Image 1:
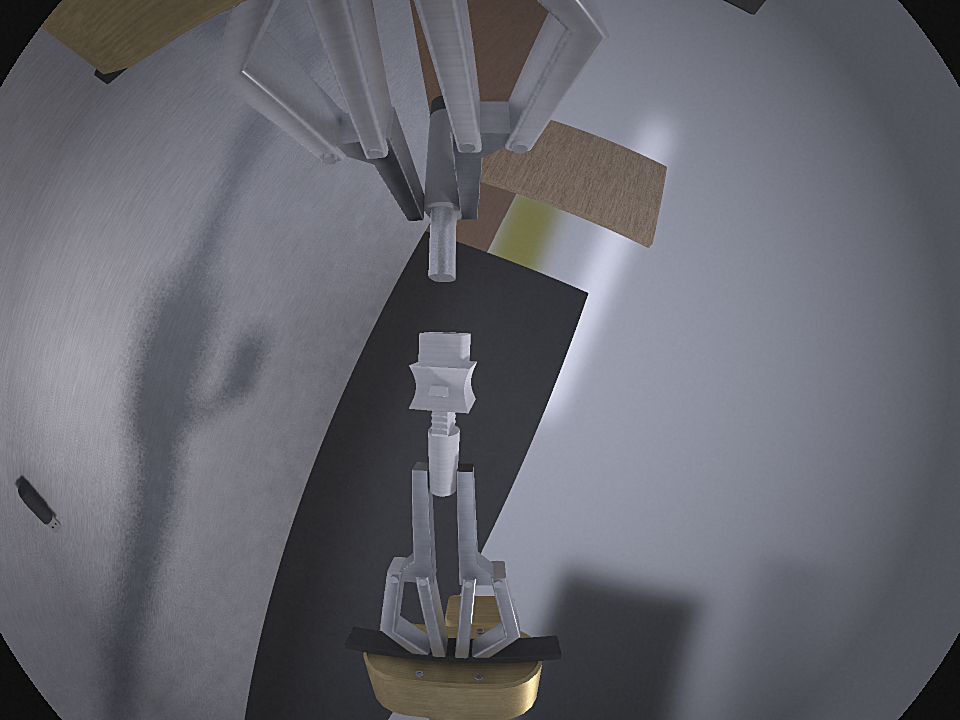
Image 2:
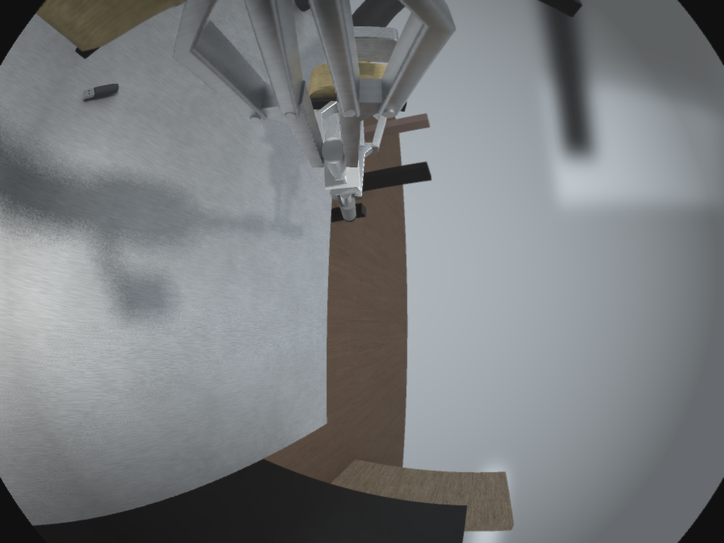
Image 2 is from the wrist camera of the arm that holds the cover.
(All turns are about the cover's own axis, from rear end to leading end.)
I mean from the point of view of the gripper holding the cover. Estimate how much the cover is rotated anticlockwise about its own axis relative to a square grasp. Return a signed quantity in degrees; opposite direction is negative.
5

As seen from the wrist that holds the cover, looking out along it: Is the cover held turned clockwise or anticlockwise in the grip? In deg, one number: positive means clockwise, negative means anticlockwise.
-5
